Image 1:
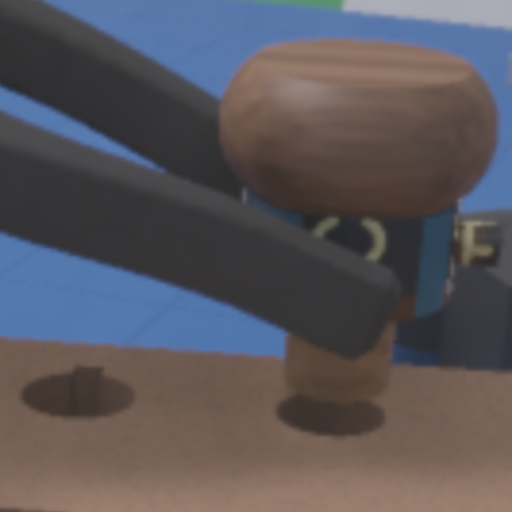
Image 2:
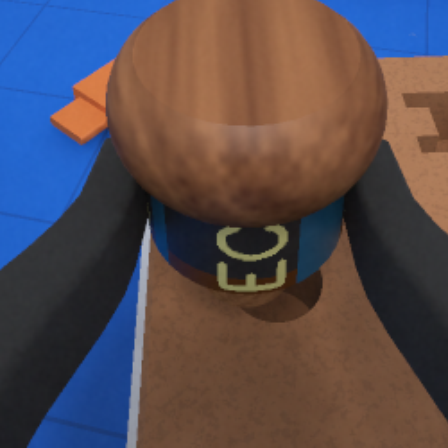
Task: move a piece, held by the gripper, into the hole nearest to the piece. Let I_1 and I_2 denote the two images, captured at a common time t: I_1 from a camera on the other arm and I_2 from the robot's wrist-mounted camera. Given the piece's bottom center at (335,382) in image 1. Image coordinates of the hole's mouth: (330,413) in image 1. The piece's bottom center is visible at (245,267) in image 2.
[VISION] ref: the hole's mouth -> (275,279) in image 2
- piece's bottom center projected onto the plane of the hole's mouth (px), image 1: (334,400)
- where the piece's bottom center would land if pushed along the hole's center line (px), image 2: (245,278)
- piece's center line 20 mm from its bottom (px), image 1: (347,241)
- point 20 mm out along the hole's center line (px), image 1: (342,271)
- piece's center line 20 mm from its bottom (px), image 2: (245,179)
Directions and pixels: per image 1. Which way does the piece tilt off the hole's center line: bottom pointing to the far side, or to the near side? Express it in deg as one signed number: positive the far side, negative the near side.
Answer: 0
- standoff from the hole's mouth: 2.6 mm
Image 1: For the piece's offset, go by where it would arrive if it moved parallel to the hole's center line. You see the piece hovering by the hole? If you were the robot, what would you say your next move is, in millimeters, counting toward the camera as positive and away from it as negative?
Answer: +4.6 mm
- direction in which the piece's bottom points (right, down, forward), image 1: [-0.04, 0.89, 0.45]
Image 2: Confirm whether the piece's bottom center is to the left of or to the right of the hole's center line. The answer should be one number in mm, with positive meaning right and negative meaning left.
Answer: -4.6
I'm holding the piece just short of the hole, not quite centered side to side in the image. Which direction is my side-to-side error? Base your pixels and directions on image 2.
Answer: Leftward.
